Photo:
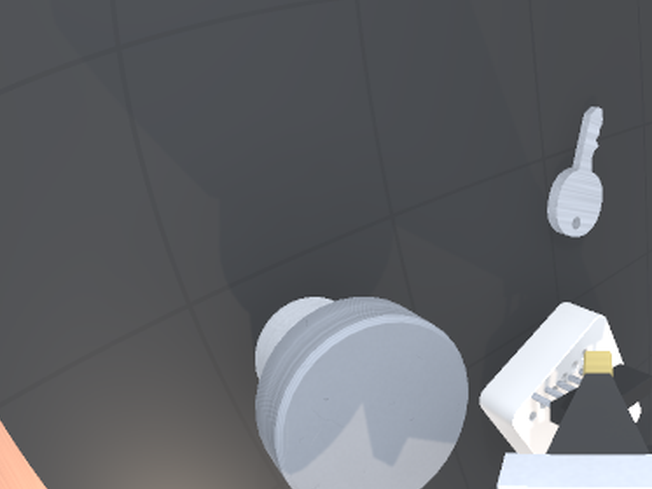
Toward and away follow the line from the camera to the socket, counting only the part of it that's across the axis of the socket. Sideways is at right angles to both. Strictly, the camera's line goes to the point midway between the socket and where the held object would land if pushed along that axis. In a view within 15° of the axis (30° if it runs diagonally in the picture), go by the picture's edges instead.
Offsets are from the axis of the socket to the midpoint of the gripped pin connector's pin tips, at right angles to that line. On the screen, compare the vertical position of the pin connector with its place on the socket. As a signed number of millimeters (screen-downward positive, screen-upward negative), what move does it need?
+2 mm
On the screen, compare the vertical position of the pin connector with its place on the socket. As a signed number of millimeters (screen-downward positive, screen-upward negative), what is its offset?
-2 mm
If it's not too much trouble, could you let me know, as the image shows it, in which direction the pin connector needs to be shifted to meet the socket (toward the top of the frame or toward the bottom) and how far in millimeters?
Toward the bottom of the frame, 2 mm
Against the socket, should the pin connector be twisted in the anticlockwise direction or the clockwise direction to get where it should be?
anticlockwise
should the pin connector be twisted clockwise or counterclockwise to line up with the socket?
counterclockwise
